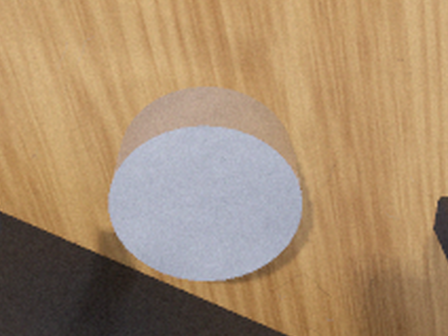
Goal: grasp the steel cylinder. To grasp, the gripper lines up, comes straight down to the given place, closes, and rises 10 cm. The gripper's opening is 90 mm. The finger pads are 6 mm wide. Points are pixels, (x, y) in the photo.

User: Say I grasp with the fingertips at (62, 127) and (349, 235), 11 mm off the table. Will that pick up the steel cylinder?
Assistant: Yes
